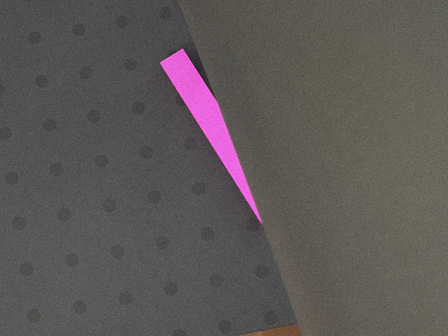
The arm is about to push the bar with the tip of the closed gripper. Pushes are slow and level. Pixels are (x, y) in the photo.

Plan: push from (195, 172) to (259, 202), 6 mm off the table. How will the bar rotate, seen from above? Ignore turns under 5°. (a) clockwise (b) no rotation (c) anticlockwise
c

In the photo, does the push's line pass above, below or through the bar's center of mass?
Below it
